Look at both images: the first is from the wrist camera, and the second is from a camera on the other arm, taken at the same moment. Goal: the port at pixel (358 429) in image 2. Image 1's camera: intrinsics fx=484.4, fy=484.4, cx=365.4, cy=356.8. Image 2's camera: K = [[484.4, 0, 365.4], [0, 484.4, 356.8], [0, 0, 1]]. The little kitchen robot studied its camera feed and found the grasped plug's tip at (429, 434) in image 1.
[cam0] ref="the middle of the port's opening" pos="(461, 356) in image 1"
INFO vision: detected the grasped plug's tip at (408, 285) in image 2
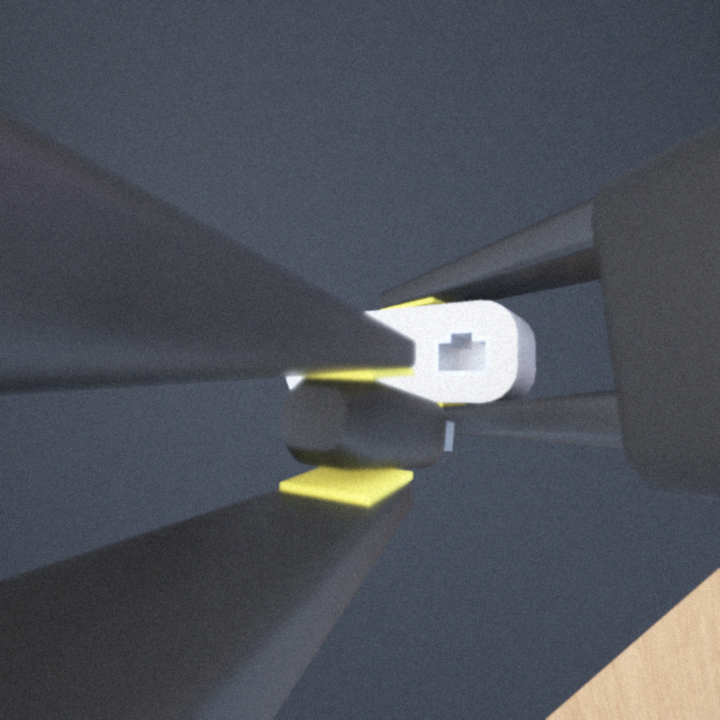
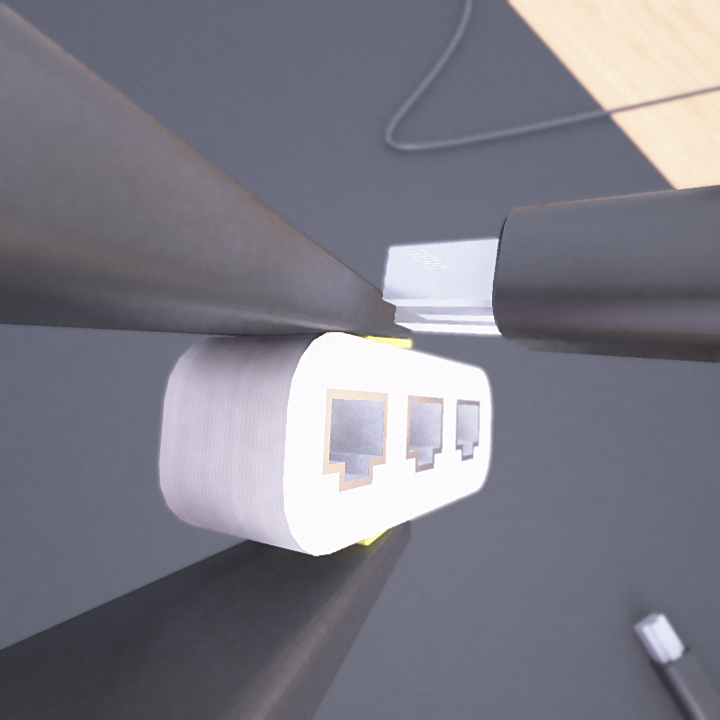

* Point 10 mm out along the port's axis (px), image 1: (445, 352)
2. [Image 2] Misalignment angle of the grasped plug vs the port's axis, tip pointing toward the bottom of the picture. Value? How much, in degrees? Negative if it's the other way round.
-4.6
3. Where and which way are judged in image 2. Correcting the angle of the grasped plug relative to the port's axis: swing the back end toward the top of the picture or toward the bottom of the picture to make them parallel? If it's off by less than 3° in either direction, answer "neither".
Up
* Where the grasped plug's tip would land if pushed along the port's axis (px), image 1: (434, 434)
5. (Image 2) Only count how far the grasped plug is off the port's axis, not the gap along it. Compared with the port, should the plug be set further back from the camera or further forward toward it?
Further forward
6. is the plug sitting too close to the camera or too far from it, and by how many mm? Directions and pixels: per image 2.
too far from the camera, 9 mm
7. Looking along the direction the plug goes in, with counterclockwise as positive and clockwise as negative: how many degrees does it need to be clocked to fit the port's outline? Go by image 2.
2.5°
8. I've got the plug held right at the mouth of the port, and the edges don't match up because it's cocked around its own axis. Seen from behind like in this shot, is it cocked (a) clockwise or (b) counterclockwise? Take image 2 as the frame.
a
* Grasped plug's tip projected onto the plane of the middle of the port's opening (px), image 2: (391, 287)
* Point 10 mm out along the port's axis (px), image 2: (437, 435)
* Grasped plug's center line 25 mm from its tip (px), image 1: (390, 428)
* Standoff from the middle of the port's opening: 3 mm
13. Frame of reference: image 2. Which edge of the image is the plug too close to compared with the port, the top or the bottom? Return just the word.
top
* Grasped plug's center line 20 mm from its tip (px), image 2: (566, 282)
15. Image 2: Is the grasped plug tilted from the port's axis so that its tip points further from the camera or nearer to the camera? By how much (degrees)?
Further, 6.6°
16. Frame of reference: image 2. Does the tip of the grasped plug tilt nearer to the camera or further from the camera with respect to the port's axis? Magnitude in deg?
Further, 6.6°
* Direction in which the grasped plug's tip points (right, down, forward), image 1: [0.43, 0.19, 0.89]
